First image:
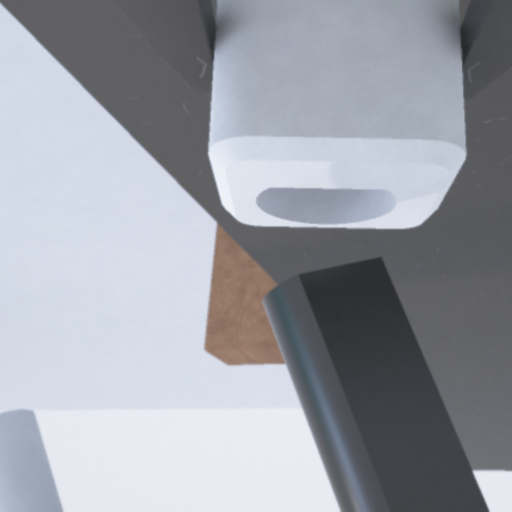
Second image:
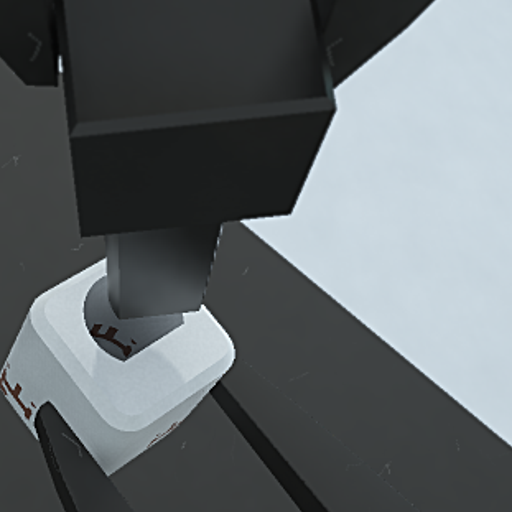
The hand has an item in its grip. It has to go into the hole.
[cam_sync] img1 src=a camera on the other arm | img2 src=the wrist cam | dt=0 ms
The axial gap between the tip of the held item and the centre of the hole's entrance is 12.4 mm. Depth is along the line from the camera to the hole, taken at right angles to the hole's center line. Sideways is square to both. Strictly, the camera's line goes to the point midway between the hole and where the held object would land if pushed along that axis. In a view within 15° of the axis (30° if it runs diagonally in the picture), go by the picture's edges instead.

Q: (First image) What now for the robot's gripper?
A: Tilt the item's back end 22° left, pivoting on its tip. Turn it 31° counterclockwise, as seen from its back end. Then push it straight in.
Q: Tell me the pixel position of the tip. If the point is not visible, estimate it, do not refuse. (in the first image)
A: (322, 279)
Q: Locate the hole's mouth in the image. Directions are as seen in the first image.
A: (326, 203)
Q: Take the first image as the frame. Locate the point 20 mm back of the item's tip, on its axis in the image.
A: (372, 404)
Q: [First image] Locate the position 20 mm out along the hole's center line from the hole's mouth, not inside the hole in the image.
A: (324, 329)
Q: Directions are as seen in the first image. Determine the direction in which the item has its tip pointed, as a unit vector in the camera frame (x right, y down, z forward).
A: [-0.35, -0.89, 0.28]
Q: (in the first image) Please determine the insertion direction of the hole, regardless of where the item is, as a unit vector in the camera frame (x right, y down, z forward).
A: [0.02, -0.96, 0.29]
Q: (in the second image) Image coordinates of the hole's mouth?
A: (134, 316)
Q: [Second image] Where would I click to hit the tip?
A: (155, 288)
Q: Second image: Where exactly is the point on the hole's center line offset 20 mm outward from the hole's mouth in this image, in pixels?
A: (165, 269)
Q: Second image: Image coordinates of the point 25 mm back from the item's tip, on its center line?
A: (160, 249)
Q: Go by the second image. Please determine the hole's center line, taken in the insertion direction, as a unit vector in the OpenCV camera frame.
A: [-0.28, 0.49, 0.82]
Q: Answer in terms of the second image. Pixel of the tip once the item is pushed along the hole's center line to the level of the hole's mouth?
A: (137, 317)
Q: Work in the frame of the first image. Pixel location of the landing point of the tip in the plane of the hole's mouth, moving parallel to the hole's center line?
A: (323, 202)
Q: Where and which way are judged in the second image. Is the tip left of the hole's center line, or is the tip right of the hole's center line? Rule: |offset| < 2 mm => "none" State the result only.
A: none
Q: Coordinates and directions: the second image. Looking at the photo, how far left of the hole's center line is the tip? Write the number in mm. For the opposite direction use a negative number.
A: -0.6
